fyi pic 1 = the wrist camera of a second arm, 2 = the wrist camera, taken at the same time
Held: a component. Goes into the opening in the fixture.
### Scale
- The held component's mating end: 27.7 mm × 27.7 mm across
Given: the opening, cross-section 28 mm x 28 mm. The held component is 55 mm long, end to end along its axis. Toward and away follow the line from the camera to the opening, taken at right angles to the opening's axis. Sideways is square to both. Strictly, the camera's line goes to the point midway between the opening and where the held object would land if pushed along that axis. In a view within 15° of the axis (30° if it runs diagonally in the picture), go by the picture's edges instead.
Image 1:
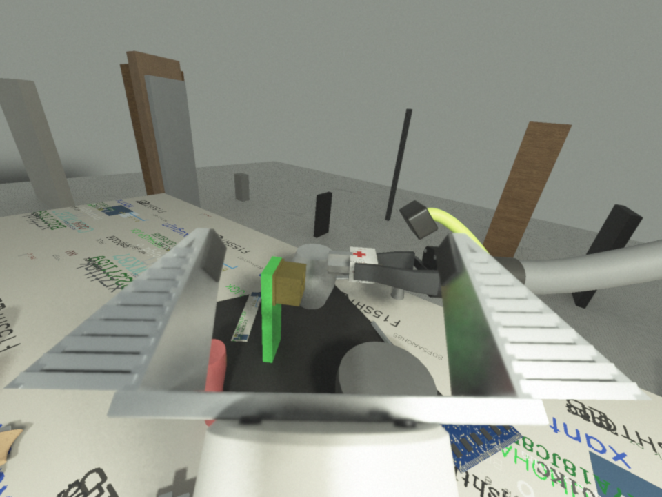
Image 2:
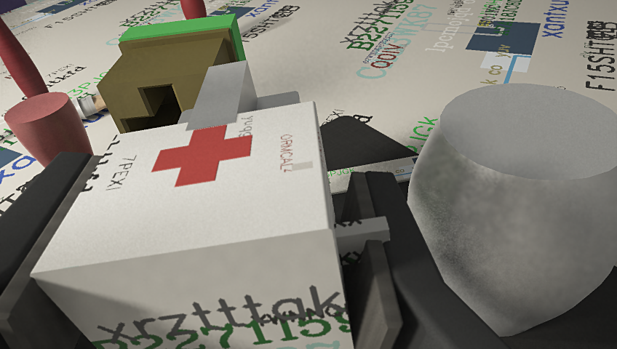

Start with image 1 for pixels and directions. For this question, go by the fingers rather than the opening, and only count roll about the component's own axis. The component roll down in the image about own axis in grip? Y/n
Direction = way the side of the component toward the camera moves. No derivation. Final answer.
Yes
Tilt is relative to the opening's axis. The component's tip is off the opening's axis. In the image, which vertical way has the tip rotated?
Down
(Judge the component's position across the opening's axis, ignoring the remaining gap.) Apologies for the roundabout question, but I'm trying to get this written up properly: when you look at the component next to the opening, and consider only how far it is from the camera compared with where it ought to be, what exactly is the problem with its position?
It's too far from the camera
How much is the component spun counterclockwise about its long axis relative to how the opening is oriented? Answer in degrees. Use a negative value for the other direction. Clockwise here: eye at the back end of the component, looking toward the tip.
2
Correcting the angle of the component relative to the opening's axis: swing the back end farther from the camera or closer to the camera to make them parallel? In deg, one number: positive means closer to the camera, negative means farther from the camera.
1
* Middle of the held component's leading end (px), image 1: (328, 262)
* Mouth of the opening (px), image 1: (302, 284)
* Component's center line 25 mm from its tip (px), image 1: (349, 263)
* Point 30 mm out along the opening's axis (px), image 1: (329, 288)
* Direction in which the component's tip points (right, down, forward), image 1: [-1.00, -0.07, 0.02]
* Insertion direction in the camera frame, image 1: [-0.99, -0.13, 0.04]
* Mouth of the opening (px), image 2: (172, 128)
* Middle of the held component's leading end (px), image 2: (244, 115)
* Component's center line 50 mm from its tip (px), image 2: (218, 287)
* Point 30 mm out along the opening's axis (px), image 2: (143, 192)
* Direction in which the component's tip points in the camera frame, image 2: [-0.05, -0.61, 0.79]
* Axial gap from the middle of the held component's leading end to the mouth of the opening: 24 mm
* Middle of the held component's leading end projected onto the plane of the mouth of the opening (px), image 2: (254, 71)
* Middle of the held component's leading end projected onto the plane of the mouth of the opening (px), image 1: (308, 259)
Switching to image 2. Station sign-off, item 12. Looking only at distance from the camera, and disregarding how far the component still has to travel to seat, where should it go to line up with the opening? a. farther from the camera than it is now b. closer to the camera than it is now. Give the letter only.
a
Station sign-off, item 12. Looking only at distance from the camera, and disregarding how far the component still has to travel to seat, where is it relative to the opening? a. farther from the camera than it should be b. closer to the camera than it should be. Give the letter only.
b
